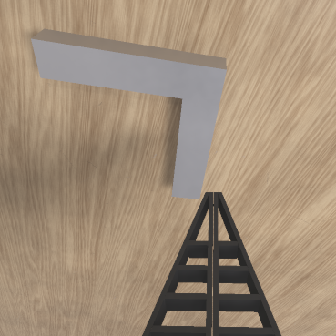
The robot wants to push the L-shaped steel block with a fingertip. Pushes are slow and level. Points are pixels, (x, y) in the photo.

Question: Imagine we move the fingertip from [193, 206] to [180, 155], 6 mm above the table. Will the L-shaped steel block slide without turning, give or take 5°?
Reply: Yes.
